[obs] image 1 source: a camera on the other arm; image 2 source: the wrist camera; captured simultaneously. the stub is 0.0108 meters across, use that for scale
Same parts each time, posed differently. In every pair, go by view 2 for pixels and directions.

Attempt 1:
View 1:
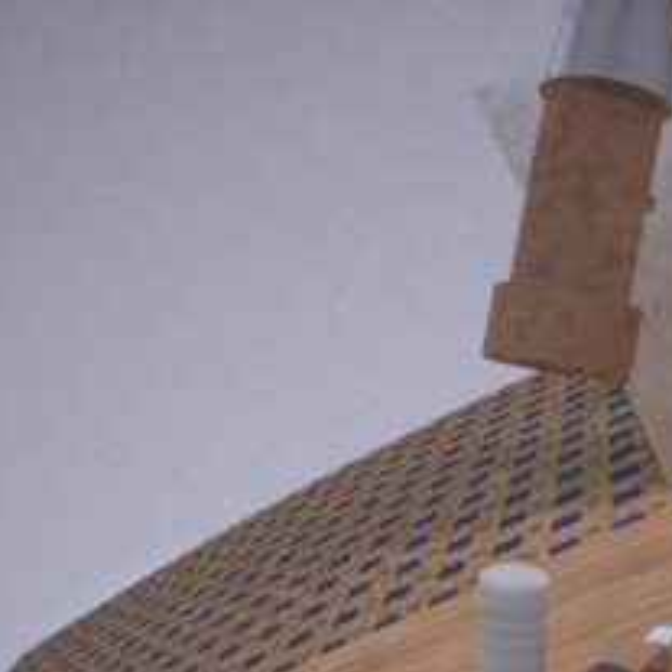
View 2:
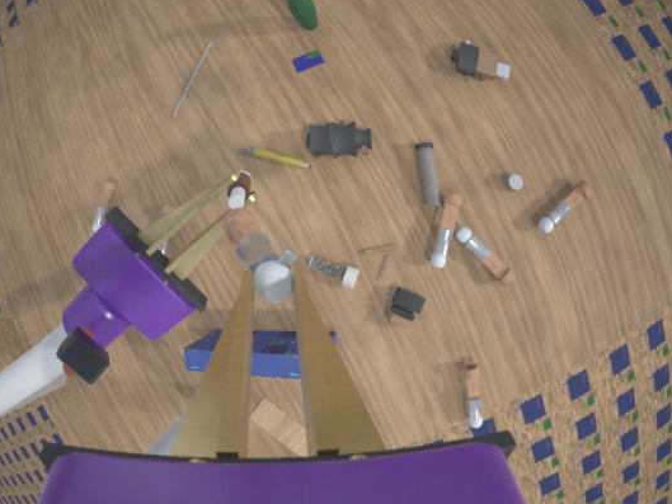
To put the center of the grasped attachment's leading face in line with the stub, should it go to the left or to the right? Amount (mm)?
5.1 mm left
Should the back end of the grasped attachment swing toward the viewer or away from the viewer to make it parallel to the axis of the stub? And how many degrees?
4 degrees away
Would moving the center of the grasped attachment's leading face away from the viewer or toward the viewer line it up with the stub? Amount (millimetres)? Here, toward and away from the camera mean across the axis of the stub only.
2.0 mm toward
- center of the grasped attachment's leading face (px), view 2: [239, 223]
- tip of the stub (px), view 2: [235, 203]
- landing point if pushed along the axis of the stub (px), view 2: [242, 207]
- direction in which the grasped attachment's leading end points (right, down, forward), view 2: [-0.27, -0.49, 0.83]
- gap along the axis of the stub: 31.4 mm

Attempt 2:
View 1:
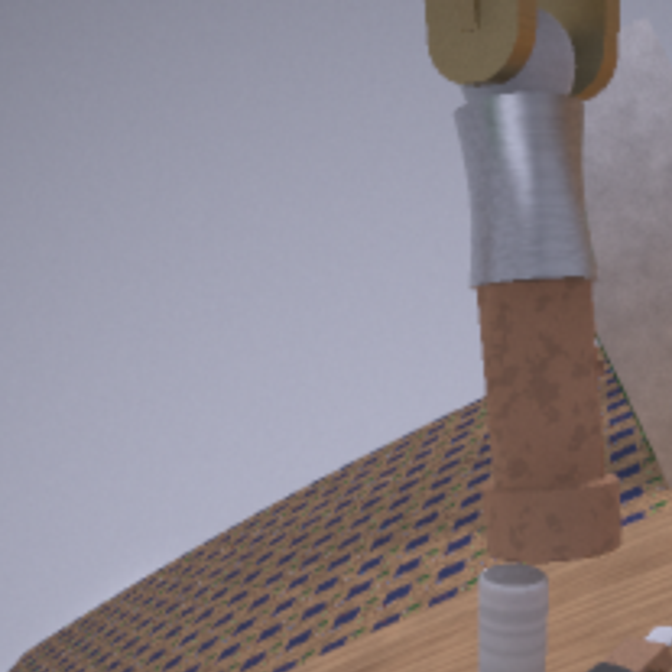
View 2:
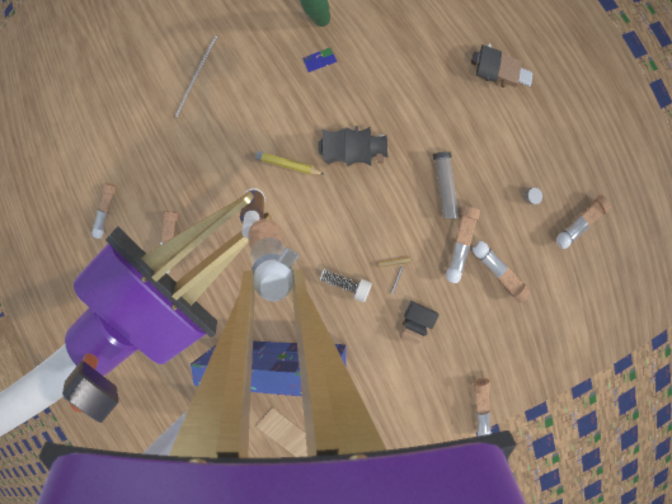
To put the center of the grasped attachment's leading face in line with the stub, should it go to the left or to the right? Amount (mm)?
9.4 mm left
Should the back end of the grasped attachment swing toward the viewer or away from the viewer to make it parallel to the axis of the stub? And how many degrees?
10 degrees away
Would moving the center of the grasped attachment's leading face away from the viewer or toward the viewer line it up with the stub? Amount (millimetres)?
0.2 mm toward
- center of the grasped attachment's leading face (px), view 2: [264, 234]
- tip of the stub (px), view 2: [250, 232]
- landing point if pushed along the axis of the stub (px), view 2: [264, 233]
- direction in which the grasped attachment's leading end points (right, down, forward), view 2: [-0.06, -0.40, 0.91]
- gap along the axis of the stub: 2.0 mm

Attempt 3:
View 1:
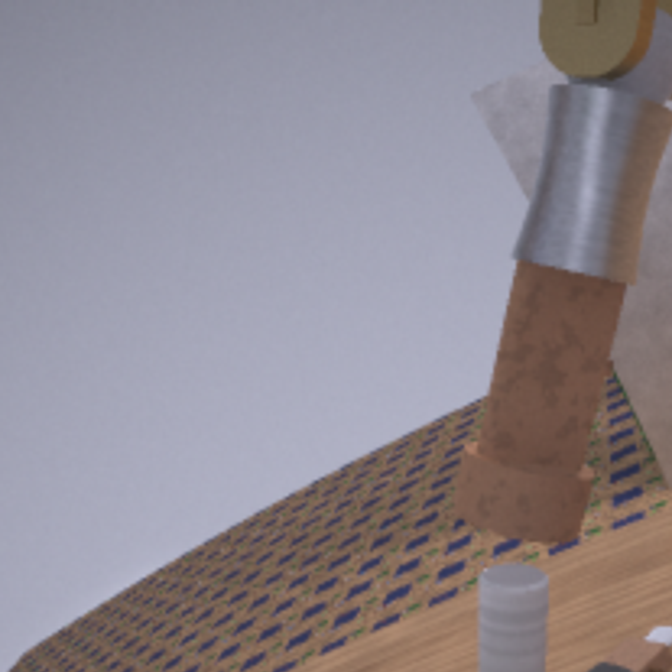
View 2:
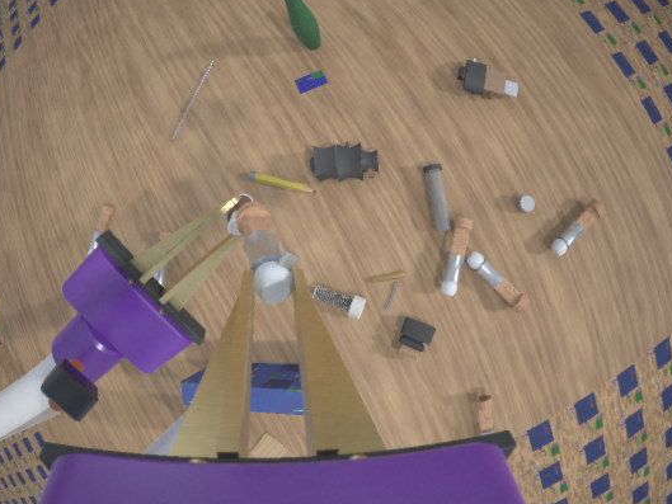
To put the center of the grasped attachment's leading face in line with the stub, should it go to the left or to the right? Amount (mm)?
8.6 mm left
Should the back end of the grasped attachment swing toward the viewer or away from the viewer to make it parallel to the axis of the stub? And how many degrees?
5 degrees toward
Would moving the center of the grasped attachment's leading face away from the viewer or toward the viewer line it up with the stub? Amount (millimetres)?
10.5 mm away
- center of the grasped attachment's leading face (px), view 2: [252, 217]
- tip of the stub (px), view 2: [236, 227]
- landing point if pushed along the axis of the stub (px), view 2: [252, 215]
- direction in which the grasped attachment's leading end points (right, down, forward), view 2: [-0.16, -0.55, 0.82]
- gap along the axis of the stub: 4.1 mm
